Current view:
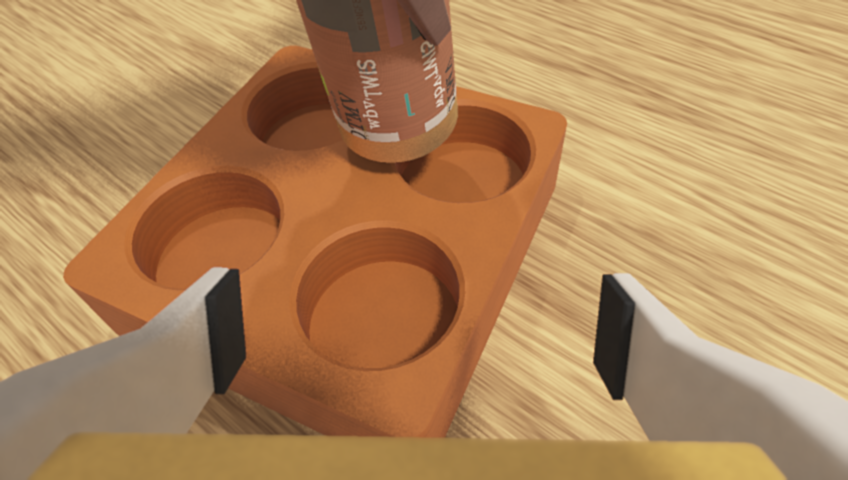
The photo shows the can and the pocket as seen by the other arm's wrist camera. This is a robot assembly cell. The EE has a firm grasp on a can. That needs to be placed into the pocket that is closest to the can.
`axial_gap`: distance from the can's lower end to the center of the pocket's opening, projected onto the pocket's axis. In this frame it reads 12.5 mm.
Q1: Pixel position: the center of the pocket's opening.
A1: (461, 147)
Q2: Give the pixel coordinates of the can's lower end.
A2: (398, 118)
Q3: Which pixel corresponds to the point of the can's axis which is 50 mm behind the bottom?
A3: (378, 20)
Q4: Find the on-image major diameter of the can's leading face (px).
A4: 110 px
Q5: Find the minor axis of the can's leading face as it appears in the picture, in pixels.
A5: 80 px
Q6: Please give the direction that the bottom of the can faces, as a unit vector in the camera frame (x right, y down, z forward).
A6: [0.11, 0.53, 0.84]
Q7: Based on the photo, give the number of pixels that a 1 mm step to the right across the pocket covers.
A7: 2.3
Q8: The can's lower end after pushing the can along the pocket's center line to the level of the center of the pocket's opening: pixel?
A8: (400, 140)
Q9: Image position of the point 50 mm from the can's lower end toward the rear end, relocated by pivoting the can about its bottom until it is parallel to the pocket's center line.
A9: (386, 11)
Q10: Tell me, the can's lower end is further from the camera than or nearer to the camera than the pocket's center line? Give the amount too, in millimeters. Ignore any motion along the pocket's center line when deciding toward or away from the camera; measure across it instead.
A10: further, 6.6 mm
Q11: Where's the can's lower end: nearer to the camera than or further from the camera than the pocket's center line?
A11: further
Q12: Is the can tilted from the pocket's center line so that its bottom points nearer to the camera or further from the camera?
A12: further
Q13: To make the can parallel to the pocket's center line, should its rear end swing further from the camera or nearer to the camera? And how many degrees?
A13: further, 5 degrees
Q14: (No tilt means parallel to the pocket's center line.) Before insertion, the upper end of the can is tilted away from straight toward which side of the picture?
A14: Left
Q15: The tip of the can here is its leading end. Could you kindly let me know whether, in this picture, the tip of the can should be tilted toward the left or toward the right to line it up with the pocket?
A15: The tip should be tilted toward the left.
